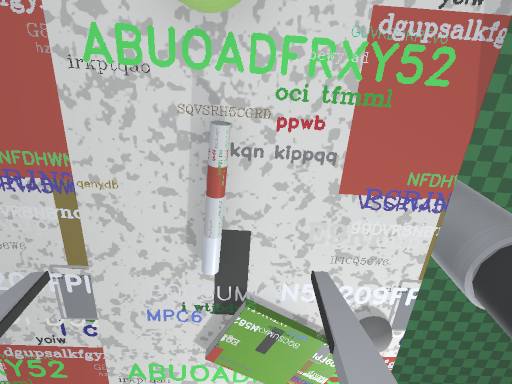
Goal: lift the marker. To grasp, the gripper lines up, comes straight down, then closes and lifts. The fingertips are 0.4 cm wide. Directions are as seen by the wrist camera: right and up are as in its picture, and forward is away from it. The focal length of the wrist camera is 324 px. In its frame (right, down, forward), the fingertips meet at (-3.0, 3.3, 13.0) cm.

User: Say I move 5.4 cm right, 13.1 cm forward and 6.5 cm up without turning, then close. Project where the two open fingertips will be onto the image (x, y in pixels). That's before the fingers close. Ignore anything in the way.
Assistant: (220, 151) and (349, 152)

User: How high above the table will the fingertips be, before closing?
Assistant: 0.9 cm

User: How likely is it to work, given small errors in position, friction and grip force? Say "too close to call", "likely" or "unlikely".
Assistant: unlikely

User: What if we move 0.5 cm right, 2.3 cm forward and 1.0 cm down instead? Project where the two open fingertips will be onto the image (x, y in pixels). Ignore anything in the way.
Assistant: (91, 284) and (313, 284)

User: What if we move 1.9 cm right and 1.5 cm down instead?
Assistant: (96, 313) and (357, 312)
